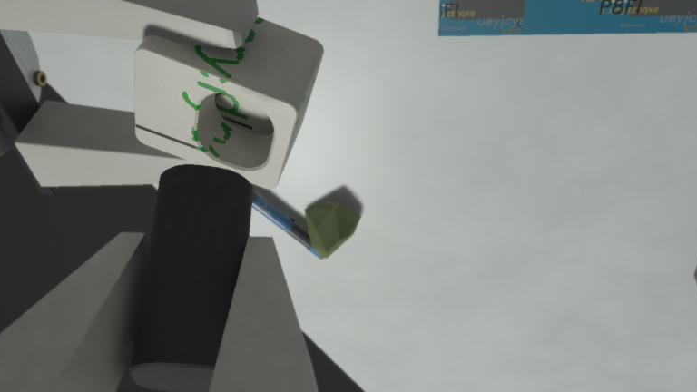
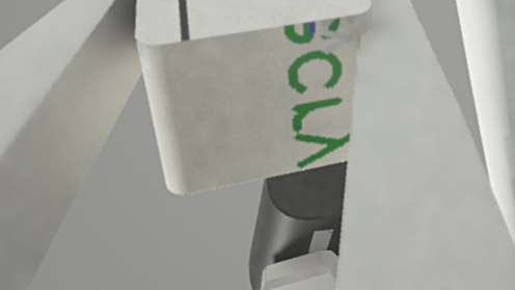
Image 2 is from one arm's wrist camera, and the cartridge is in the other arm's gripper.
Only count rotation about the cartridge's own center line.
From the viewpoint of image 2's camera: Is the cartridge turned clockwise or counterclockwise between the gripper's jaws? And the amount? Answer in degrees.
10° counterclockwise
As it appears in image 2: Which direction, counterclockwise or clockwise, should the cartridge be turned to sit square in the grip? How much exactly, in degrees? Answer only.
10° clockwise
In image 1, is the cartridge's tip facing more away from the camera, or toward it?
away
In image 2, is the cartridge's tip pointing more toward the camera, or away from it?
toward
